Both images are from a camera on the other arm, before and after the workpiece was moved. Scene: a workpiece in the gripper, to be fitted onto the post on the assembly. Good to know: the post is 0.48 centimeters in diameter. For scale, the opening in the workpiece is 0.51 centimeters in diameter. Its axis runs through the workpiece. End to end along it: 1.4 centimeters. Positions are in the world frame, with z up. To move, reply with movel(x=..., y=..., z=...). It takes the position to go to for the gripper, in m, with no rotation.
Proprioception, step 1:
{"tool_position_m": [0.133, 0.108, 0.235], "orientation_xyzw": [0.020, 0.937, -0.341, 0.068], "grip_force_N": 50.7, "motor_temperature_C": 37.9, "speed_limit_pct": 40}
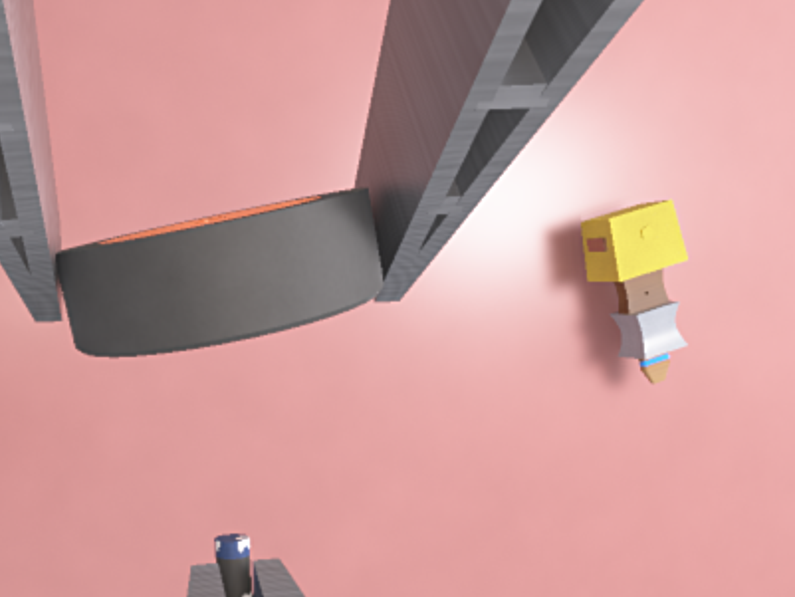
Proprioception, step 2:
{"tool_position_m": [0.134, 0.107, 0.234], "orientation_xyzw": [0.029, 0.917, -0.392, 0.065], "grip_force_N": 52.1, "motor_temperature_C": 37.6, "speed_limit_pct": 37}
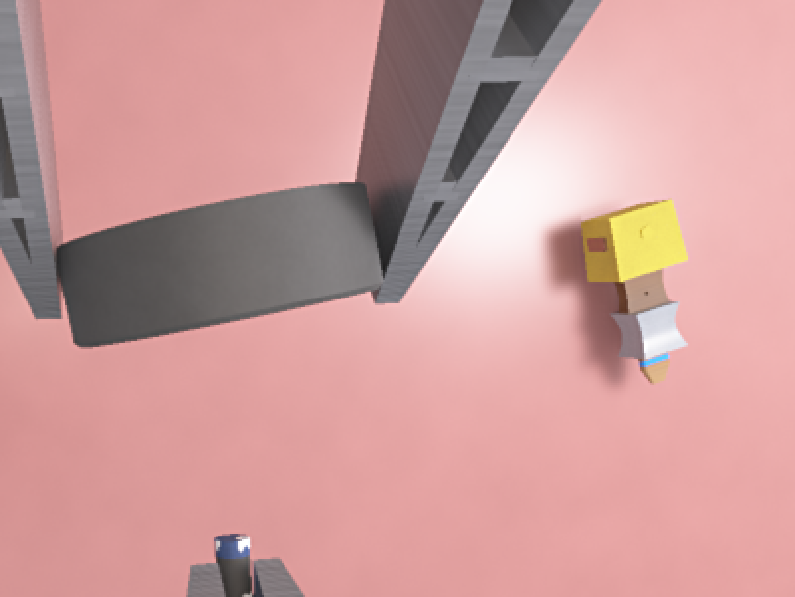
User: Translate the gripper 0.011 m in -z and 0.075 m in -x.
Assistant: movel(x=0.059, y=0.107, z=0.223)

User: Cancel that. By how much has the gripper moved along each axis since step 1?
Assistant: [0.001, -0.001, -0.001]
